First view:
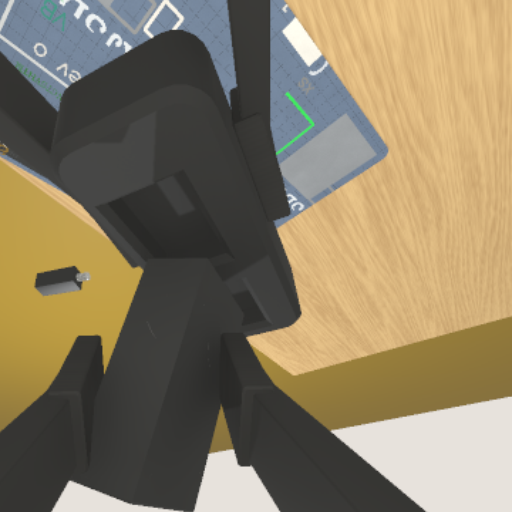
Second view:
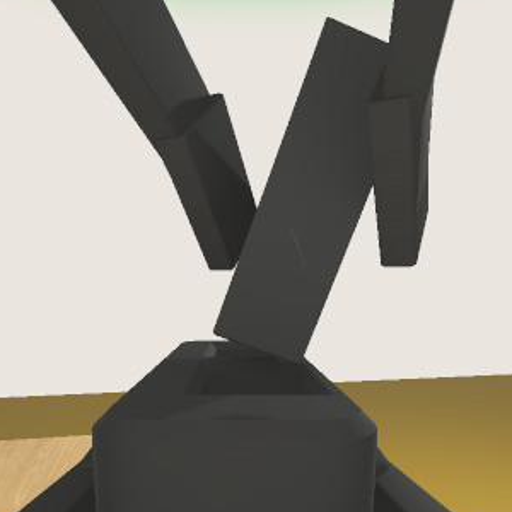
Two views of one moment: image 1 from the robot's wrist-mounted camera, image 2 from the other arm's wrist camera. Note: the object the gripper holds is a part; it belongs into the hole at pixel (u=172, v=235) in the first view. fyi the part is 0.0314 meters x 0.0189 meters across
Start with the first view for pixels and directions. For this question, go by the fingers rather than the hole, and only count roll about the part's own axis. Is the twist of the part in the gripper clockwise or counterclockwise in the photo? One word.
counterclockwise
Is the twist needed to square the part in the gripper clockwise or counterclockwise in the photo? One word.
clockwise
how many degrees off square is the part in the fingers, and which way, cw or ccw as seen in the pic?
28.9° ccw
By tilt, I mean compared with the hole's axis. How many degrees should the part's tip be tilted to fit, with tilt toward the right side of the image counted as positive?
-19.2°
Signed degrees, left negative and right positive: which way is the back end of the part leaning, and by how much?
-19.2°
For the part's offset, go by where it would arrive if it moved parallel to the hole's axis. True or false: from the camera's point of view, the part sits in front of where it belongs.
False
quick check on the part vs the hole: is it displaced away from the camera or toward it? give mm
away from the camera, 17.9 mm
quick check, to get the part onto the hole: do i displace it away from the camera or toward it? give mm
toward the camera, 17.9 mm
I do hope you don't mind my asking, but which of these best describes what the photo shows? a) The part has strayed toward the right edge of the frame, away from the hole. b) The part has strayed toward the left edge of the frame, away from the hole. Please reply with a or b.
a
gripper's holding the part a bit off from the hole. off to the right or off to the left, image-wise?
to the right
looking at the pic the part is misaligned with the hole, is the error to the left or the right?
to the right
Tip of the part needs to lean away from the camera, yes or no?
Yes
